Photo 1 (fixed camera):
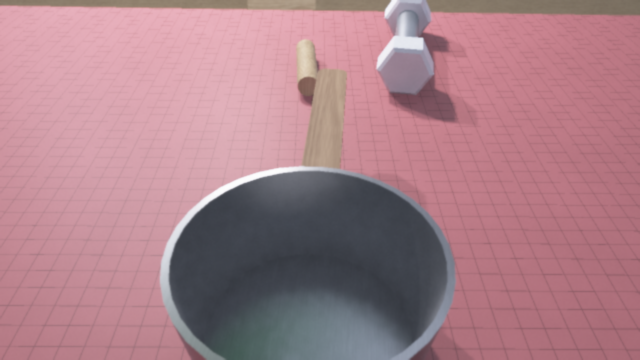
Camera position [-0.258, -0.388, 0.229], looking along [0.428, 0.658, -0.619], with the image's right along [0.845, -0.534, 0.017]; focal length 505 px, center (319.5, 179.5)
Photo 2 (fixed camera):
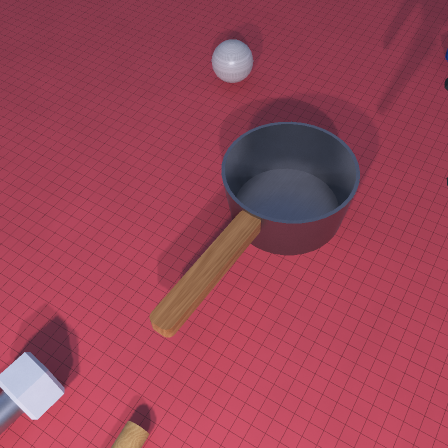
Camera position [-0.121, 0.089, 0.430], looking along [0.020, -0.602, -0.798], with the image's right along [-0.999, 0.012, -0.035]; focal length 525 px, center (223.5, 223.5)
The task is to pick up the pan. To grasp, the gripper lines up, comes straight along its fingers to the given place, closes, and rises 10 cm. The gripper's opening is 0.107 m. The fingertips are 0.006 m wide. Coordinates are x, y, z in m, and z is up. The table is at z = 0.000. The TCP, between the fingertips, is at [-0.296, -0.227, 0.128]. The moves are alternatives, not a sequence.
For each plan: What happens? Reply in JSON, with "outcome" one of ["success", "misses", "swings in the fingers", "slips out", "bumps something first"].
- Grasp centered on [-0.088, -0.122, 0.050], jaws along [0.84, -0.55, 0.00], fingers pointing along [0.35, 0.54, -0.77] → {"outcome": "swings in the fingers"}
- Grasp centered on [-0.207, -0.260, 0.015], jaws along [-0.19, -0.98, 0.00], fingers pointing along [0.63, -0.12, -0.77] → {"outcome": "bumps something first"}
